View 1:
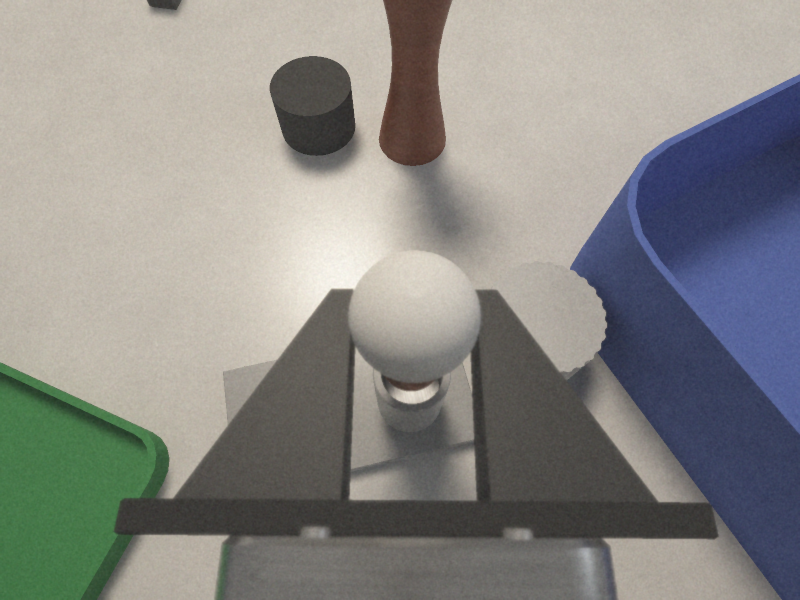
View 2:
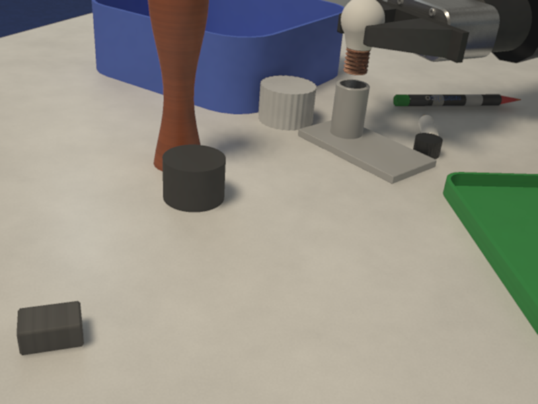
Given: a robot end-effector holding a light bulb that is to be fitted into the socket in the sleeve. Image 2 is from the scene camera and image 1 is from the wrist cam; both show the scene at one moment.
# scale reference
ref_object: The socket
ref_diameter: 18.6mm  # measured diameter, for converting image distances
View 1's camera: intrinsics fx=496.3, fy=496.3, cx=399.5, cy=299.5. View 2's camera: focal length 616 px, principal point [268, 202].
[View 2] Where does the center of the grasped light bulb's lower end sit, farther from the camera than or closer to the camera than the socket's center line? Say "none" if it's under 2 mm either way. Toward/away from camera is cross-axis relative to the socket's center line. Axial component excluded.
none
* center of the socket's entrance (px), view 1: [411, 372]
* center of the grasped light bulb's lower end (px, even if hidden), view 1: [410, 363]
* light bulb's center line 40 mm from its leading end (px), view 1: [414, 307]
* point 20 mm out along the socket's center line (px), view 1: [413, 351]
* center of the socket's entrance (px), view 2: [353, 84]
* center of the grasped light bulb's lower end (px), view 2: [355, 71]
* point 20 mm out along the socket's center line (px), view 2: [357, 55]
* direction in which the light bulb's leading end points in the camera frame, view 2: [-0.07, 0.87, 0.49]
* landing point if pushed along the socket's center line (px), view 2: [353, 84]
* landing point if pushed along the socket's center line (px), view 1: [410, 372]
